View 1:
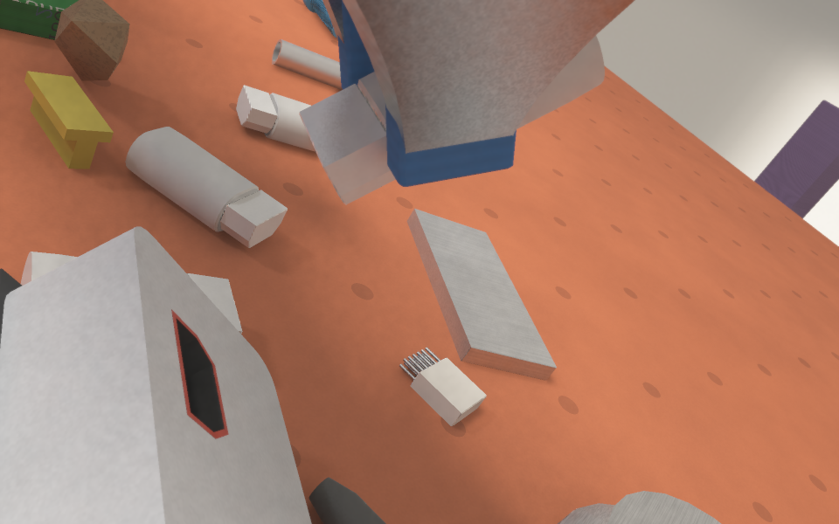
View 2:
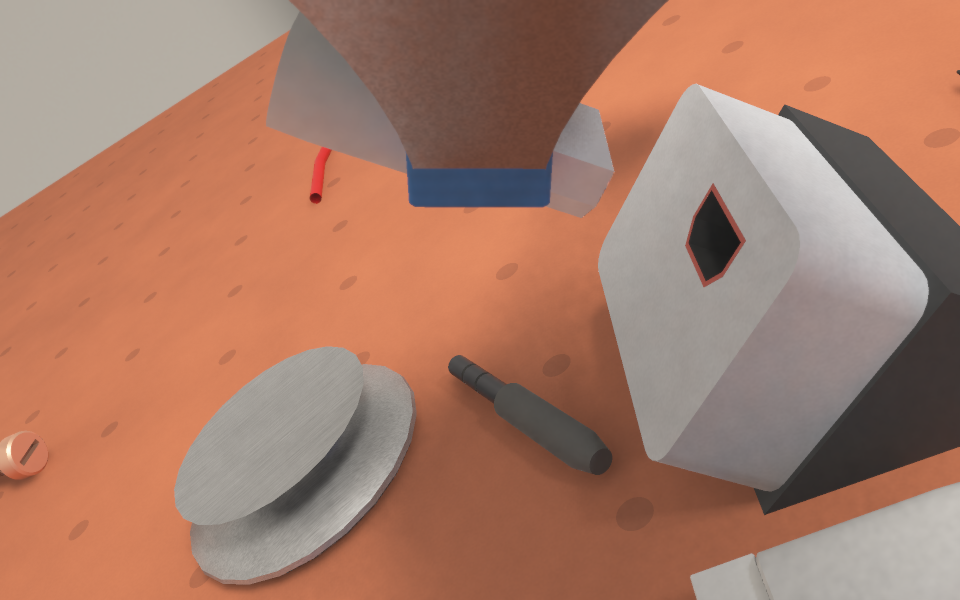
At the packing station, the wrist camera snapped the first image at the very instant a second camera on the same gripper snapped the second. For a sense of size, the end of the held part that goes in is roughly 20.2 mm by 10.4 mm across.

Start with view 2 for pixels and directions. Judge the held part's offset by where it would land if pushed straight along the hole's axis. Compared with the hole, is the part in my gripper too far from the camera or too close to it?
It's too close to the camera.

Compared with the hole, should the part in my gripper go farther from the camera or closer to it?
It should go farther from the camera.

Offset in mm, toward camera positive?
23.3 mm

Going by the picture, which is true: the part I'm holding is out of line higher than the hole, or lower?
higher
